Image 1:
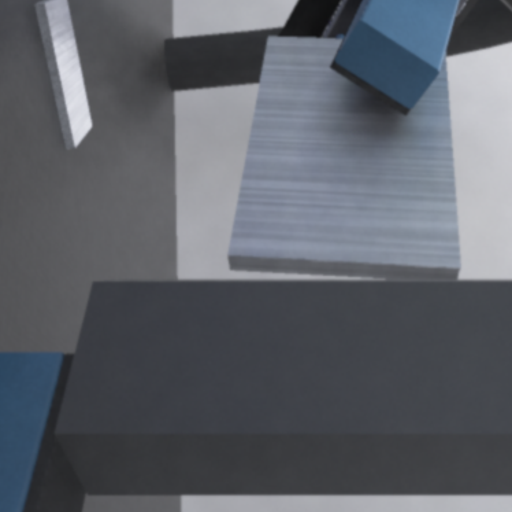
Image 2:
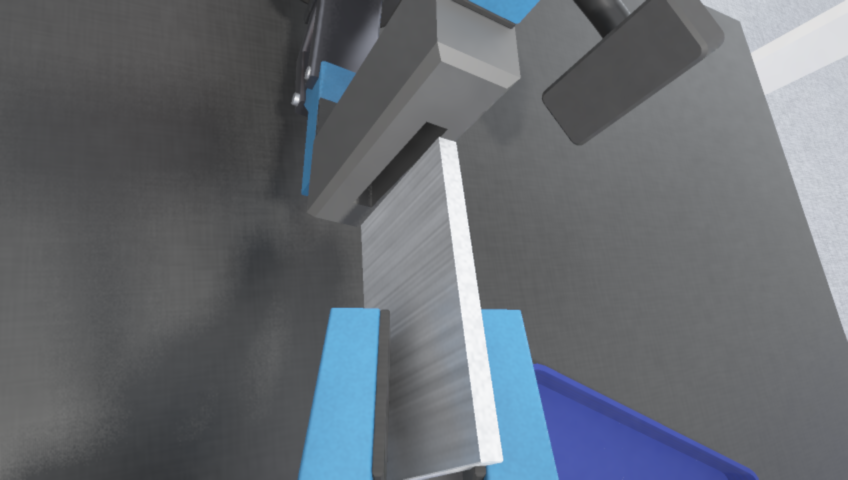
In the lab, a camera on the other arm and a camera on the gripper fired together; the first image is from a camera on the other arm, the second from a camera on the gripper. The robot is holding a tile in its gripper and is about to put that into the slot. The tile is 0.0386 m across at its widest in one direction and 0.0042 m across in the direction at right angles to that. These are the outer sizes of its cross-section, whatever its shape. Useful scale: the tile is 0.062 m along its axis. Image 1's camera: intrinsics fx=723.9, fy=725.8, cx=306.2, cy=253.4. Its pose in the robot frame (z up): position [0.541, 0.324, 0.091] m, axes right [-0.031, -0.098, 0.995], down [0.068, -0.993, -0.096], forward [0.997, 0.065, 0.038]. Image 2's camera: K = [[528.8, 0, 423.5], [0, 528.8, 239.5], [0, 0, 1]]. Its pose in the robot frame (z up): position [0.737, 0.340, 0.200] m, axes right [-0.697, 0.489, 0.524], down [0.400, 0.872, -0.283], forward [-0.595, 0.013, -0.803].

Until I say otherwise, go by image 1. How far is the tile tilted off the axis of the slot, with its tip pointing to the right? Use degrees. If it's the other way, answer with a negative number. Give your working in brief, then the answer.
Tip at (342, 269)
30 mm back along its center line: (350, 146)
If it were straight, that would be at (337, 152)
The difference has a component of 12.3 px to the right
At about 5.16 px/mm, that's 12.3 / 5.16 = 2.4 mm
Its tail end leans asin(2.4 / 30) = 5° that way, so its tip points to the left
=> -5
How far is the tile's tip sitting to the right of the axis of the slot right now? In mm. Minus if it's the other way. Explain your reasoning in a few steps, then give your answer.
Tip at (342, 269), slot at (321, 303)
Gap along the axis ≈ 6.8 mm
Pushed straight in, it lands at (344, 302)
Its miss has a component of 22.9 px to the right
Scale that way ≈ 6.21 px/mm
Offset = 22.9 / 6.21 = 3.7 mm
=> 3.7
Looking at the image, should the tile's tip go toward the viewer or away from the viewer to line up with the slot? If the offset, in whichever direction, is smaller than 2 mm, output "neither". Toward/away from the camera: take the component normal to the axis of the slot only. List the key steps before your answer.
Image 1: tip at (342, 269), slot at (321, 303)
Image 2: tip at (403, 187), slot at (395, 170)
Let g be the gap along the axis, d the offset away from image 1's camera, and s the offset to the right in image 1
s ≈ 3.7 mm
In image 1 it looks 5.5 mm out along the axis: 0.79 g - 0.61 d + 0.01 s = 5.5
In image 2 it looks 1.9 mm across the axis (right is positive): -0.87 d + 0.48 s = 1.9
Solving: g = 6.8 mm, d = -0.1 mm
=> neither
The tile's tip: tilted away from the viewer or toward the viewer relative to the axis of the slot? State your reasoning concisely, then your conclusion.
Tip at (342, 269)
30 mm back along its center line: (350, 146)
If it were straight, that would be at (337, 152)
The difference has a component of 5.3 px toward the viewer
At about 3.98 px/mm, that's 5.3 / 3.98 = 1.3 mm
Its tail end leans asin(1.3 / 30) = 2° that way, so its tip points away from the viewer
=> away
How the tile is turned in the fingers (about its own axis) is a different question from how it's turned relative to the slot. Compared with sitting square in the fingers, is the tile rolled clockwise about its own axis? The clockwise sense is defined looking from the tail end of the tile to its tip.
yes
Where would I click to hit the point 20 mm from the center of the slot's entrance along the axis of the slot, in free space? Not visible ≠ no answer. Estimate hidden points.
(319, 214)
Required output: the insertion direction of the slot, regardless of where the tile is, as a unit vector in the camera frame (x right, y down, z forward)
[0.00, 0.75, -0.66]
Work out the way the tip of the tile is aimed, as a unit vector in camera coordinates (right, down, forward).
[-0.08, 0.78, -0.63]
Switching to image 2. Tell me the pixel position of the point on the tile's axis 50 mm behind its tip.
(422, 407)
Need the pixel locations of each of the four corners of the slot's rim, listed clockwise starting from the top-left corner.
(426, 121), (448, 129), (371, 207), (353, 202)
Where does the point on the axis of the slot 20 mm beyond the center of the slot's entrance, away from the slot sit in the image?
(394, 244)
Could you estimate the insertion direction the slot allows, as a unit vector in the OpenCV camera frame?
[-0.01, -0.90, 0.43]
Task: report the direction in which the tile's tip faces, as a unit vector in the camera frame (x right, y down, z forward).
[-0.09, -0.88, 0.47]
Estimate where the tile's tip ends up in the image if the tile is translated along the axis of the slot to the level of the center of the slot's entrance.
(403, 163)
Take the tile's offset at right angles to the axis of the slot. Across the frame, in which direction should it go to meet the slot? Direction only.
left
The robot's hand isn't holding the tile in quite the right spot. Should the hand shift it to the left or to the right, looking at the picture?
It should shift it to the left.
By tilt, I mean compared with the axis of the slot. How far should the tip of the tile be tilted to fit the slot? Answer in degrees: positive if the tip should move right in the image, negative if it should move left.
+4°
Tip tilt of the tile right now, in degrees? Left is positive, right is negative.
+4°
